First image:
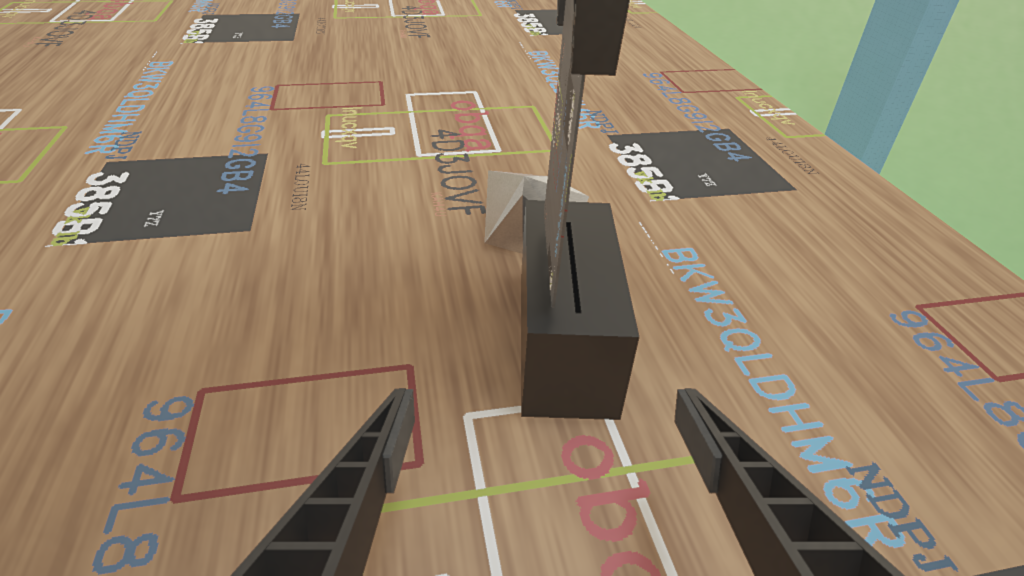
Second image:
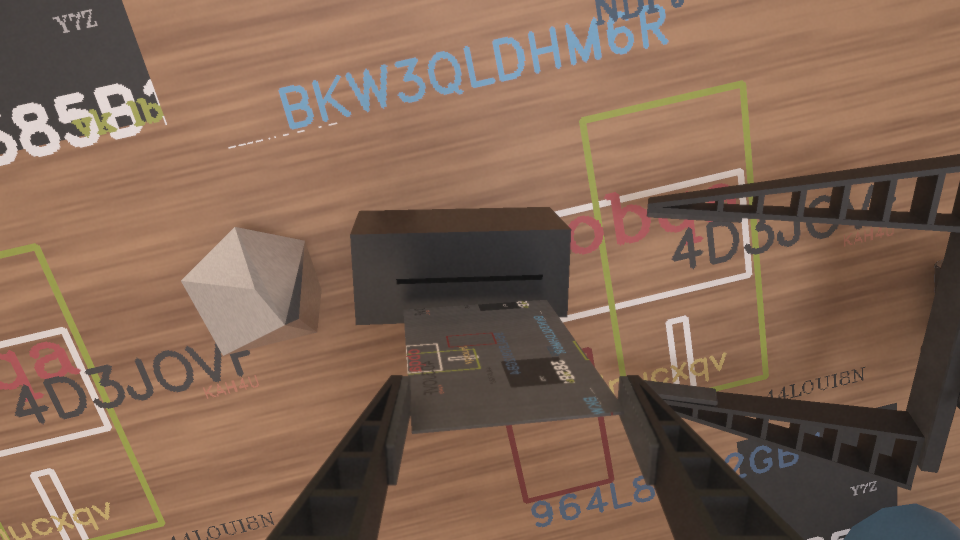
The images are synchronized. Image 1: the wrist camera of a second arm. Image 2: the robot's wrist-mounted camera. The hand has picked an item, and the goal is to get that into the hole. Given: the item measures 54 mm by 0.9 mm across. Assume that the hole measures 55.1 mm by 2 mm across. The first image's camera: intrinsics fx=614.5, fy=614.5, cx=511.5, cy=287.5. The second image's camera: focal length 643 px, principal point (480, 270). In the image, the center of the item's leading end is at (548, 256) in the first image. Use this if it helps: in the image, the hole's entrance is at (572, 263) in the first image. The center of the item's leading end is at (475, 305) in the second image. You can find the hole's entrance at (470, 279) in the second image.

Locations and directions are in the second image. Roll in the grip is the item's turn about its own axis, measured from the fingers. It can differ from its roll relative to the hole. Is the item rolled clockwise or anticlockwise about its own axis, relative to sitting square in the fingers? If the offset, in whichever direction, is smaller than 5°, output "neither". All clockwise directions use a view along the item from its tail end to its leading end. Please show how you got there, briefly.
Across its leading end, its midline runs from (407, 310) to (542, 300)
Square in the fingers, that would run from (407, 308) to (542, 302)
So it's rolled about 1° anticlockwise
Answer: neither
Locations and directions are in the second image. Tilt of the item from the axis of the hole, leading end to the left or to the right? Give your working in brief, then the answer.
Leading end at (475, 305)
50 mm back along its center line: (497, 361)
If it were straight, that would be at (491, 364)
The difference has a component of 6.9 px to the right
At about 3.33 px/mm, that's 6.9 / 3.33 = 2.1 mm
Its tail end leans asin(2.1 / 50) = 2° that way, so its leading end points to the left
Answer: left
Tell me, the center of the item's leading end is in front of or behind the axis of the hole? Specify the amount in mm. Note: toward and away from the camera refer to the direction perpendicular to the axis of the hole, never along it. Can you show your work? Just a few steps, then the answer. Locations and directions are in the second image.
The second image: leading end at (475, 305), hole at (470, 279)
The first image: leading end at (548, 256), hole at (572, 263)
Let g be the gap along the axis, d the offset away from the second image's camera, and s the offset to the right in the second image
s ≈ -0.5 mm
In the second image it looks 10.0 mm out along the axis: 0.33 g + 0.95 d = 10.0
In the first image it looks 1.3 mm out along the axis: 0.81 g - 0.22 d - 0.54 s = 1.3
Solving: g = 3.8 mm, d = 9.2 mm
Answer: behind, 9.2 mm
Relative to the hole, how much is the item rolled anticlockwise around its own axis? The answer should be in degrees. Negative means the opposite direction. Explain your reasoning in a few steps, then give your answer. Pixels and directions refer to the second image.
Across its leading end, its midline runs from (407, 310) to (542, 300)
Matched to the hole, that would run from (407, 308) to (542, 302)
So it's rolled about 1° anticlockwise
Answer: 1
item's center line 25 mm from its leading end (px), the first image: (555, 196)
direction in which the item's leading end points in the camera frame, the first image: [-0.05, 0.75, 0.65]
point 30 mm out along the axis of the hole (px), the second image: (477, 307)
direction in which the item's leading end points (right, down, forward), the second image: [-0.14, -0.28, 0.95]
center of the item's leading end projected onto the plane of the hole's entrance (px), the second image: (474, 302)
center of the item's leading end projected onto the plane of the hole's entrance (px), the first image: (547, 265)
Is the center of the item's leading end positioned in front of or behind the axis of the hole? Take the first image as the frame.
in front
